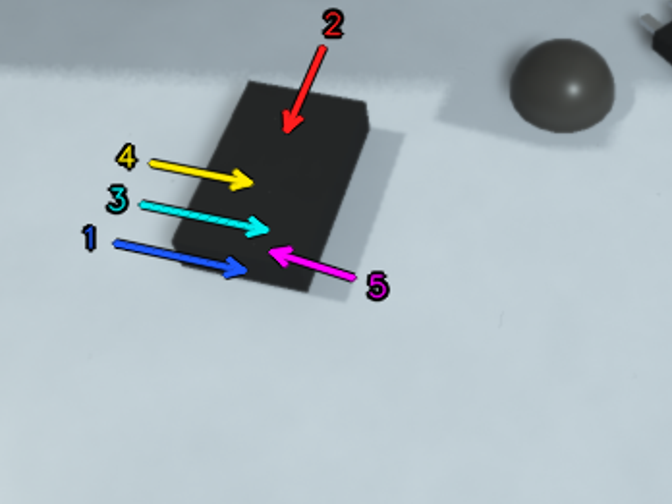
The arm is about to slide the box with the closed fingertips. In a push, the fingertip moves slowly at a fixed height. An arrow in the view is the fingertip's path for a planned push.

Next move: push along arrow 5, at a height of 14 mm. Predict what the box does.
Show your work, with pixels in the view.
The push goes from (352, 277) to (272, 252).
In the view, it goes mostly left.
The center of mass is at (276, 181).
The push's line passes below the center of mass.
Pushing left, below the center of mass, turns it clockwise.
Answer: It slides, and turns clockwise by about 20° (seen from above).
